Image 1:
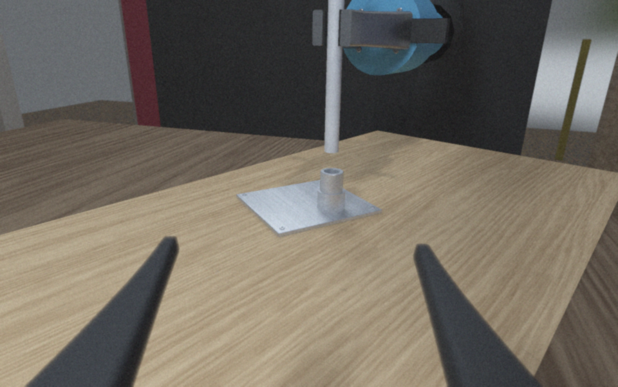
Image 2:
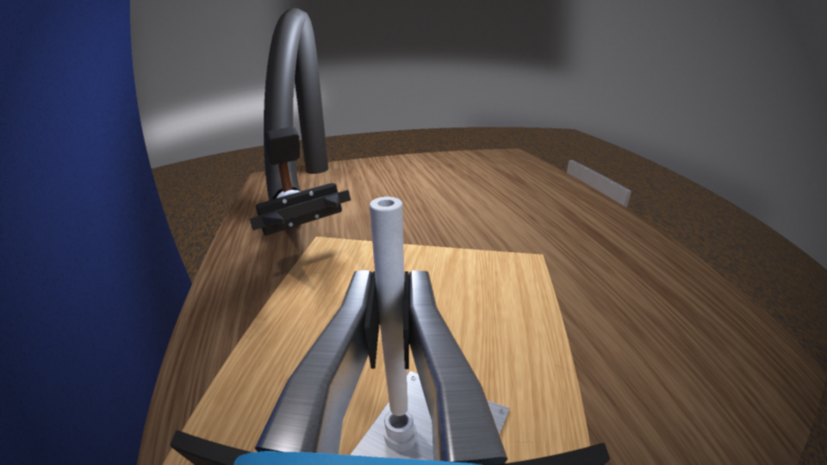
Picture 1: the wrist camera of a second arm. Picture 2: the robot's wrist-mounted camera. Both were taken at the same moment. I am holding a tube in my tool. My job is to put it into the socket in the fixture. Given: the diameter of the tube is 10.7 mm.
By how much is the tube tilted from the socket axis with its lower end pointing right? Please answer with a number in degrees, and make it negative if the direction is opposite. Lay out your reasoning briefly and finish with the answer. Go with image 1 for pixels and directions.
Lower end at (331, 151)
50 mm back along its center line: (333, 83)
If it were straight, that would be at (333, 83)
The difference has a component of 0.0 px left
At about 1.39 px/mm, that's 0.0 / 1.39 = 0.0 mm
Its upper end leans asin(0.0 / 50) = 0° that way
Answer: 0
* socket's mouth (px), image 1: (332, 171)
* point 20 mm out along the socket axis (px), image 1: (332, 146)
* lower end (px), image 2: (398, 408)
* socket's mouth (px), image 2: (398, 420)
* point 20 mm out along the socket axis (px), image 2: (397, 405)
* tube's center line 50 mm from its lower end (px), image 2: (395, 359)
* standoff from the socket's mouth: 15.9 mm
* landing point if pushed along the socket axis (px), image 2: (399, 419)
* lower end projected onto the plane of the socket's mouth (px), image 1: (330, 171)
